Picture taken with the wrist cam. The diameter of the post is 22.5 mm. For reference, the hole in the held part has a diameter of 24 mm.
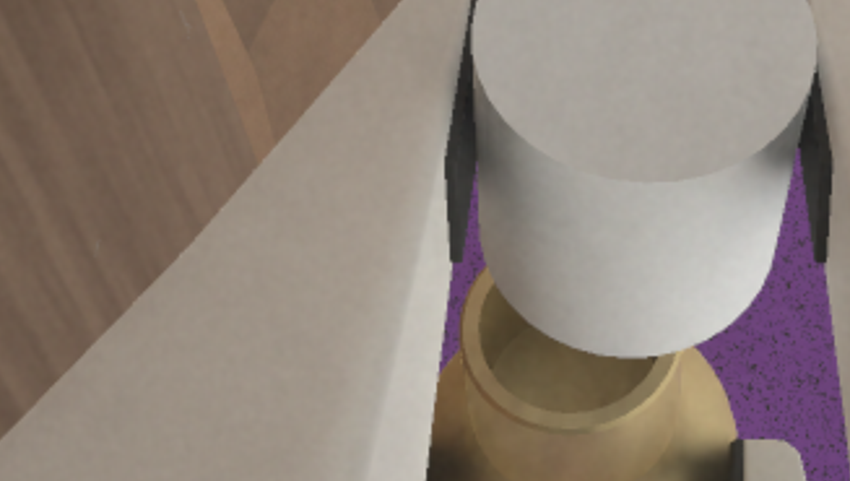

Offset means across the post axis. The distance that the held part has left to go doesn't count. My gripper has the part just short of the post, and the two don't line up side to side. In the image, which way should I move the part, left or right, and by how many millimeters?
Left, 6 mm

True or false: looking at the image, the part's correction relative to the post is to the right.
False

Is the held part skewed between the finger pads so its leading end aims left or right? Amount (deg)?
left, 3°

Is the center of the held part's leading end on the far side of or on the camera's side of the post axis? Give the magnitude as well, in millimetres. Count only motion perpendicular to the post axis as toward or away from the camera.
far side, 1 mm

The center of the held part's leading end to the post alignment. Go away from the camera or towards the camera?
towards

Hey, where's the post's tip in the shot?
[571, 325]

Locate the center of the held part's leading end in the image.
[628, 221]

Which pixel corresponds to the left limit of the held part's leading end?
[479, 221]

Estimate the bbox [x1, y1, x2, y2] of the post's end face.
[463, 229, 679, 427]

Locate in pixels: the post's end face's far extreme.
[571, 229]

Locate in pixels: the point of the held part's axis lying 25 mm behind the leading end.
[641, 65]

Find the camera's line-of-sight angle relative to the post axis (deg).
26°

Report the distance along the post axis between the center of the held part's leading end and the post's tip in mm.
18 mm

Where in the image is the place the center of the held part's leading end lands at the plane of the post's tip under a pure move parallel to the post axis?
[627, 311]
